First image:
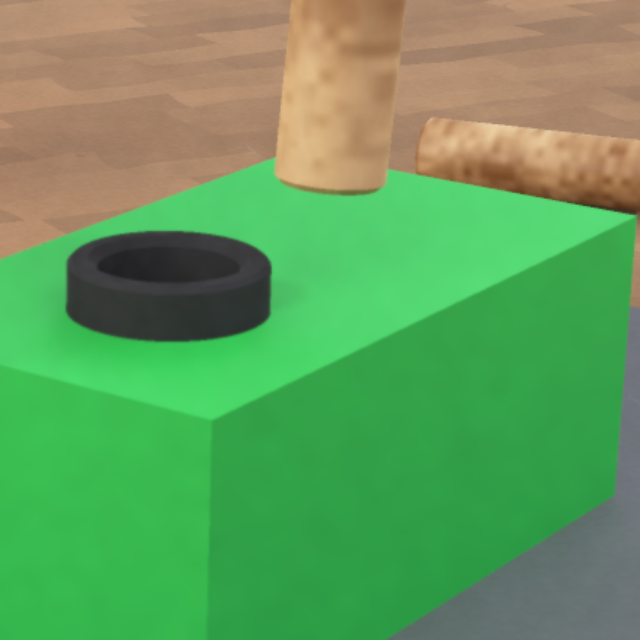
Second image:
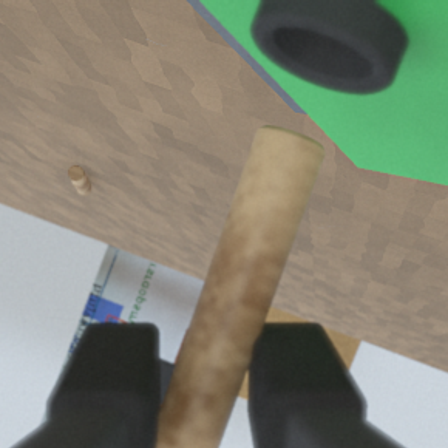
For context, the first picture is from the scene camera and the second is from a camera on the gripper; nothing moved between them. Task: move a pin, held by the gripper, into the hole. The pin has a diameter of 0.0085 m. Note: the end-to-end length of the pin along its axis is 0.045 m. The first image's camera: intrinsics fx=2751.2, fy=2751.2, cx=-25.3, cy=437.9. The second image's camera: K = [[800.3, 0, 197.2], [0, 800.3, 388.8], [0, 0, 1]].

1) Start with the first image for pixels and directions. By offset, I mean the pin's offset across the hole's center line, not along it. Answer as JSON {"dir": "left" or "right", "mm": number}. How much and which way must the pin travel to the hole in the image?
{"dir": "left", "mm": 12}

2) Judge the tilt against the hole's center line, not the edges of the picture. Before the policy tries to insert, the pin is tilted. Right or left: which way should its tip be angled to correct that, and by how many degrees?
Right, 4 degrees

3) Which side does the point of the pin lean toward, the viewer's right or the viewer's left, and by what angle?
The viewer's left, 4°

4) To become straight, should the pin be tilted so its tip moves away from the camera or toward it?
It should be tilted so its tip moves away from the camera.

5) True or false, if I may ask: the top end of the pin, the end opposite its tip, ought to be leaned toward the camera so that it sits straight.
True

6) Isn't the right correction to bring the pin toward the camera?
Yes
